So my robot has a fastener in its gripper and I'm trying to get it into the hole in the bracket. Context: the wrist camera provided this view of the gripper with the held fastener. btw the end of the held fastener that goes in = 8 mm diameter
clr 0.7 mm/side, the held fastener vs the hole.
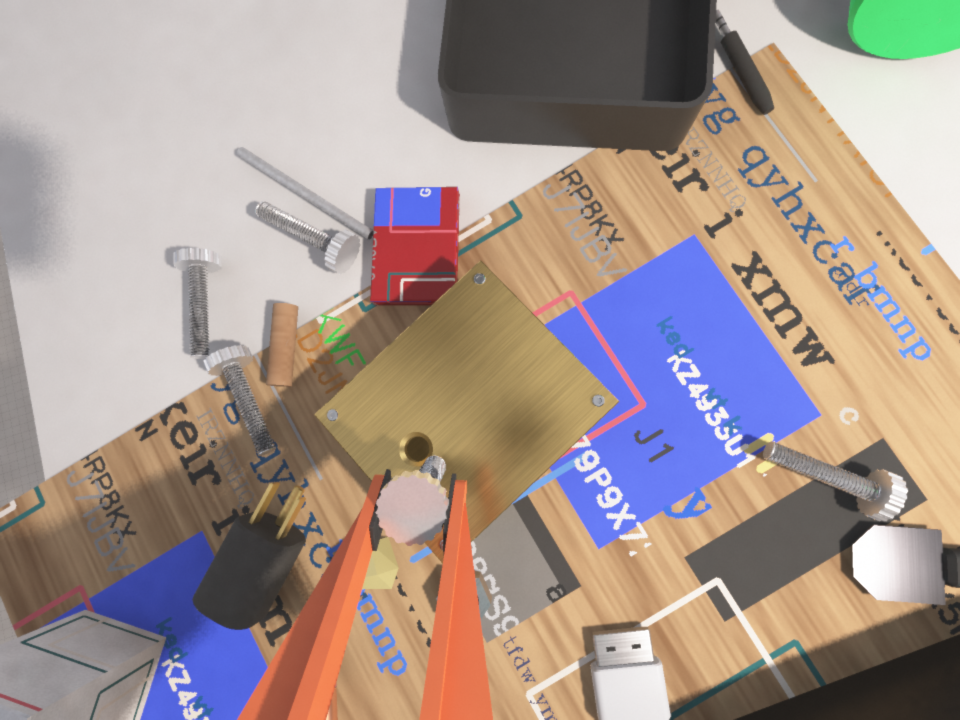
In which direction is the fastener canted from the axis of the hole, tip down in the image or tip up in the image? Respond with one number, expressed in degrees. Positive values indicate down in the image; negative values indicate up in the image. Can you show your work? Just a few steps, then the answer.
Tip at x=435, y=466
30 mm back along its center line: x=421, y=491
If it were straight, that would be at x=418, y=472
The difference has a component of 18.7 px down in the image
At about 3.42 px/mm, that's 18.7 / 3.42 = 5.5 mm
Its tail end leans asin(5.5 / 30) = 11° that way, so its tip points up in the image
Final answer: -11
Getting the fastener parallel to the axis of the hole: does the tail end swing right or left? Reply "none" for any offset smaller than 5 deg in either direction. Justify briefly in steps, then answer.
Tip at x=435, y=466
30 mm back along its center line: x=421, y=491
If it were straight, that would be at x=418, y=472
The difference has a component of 3.0 px right
At about 3.31 px/mm, that's 3.0 / 3.31 = 0.9 mm
Its tail end leans asin(0.9 / 30) = 2° that way, so its tip points left
Final answer: none
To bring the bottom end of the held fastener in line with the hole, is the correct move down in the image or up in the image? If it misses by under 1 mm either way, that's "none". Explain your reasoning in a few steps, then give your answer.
Tip at x=435, y=466, hole at x=415, y=449
Gap along the axis ≈ 5.1 mm
Pushed straight in, it lands at x=437, y=465
Its miss has a component of 15.8 px down in the image
Scale that way ≈ 2.76 px/mm
Offset = 15.8 / 2.76 = 5.7 mm
Final answer: up
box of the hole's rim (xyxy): [403, 436, 428, 462]
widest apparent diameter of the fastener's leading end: 22 px
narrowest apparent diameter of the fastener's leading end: 21 px
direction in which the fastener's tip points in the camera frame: [0.04, -0.06, 1.00]
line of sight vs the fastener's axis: 16 deg
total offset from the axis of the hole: 9.8 mm
